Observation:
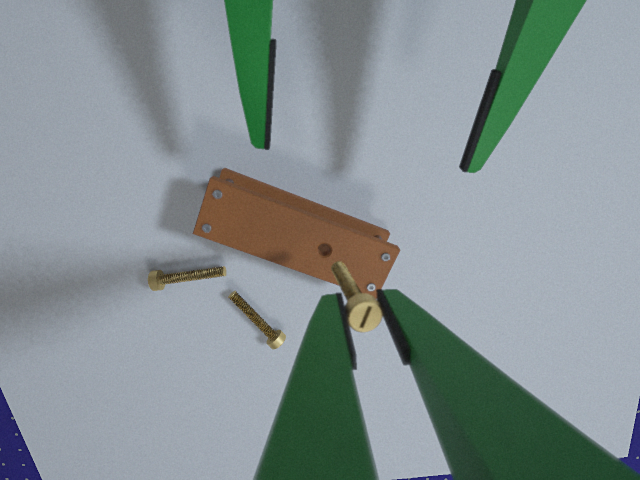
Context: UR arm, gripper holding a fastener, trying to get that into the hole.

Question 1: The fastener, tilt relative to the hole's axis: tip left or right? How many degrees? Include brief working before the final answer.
Tip at (338, 267)
30 mm back along its center line: (356, 300)
If it were straight, that would be at (343, 302)
The difference has a component of 12.9 px right
At about 2.99 px/mm, that's 12.9 / 2.99 = 4.3 mm
Its tail end leans asin(4.3 / 30) = 8° that way, so its tip points left
Final answer: left, 8°
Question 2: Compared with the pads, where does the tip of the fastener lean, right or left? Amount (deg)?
left, 7°
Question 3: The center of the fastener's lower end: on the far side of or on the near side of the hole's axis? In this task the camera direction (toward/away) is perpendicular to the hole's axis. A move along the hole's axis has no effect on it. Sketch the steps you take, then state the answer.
Tip at (338, 267), hole at (323, 250)
Gap along the axis ≈ 26.5 mm
Pushed straight in, it lands at (334, 245)
Its miss has a component of 3.5 px to the near side
Scale that way ≈ 1.99 px/mm
Offset = 3.5 / 1.99 = 1.8 mm
Final answer: near side
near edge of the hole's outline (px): (323, 244)
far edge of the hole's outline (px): (324, 256)
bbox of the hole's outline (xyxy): [317, 244, 330, 256]
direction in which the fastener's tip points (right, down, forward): [-0.16, -0.30, 0.94]
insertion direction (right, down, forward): [-0.02, -0.32, 0.95]
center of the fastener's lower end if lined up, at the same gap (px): (325, 273)
